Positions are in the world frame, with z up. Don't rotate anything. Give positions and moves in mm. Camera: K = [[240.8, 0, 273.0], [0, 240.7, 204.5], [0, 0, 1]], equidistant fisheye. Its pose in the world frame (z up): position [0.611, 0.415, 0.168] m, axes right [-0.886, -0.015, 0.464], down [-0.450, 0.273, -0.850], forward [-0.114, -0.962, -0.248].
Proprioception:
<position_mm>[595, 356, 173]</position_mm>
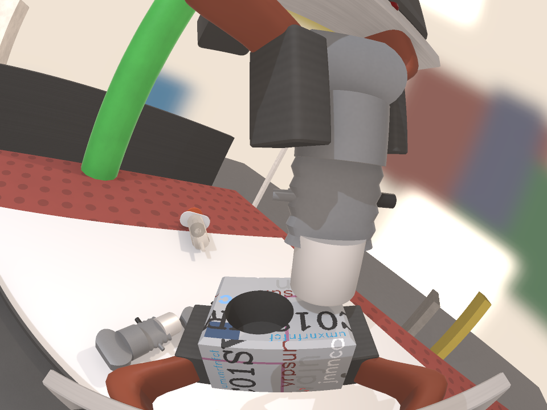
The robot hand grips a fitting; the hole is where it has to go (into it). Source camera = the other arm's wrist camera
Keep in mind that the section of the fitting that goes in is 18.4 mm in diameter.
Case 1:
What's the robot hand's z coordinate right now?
173 mm

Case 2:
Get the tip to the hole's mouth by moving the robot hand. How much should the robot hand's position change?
[13, 3, -13]
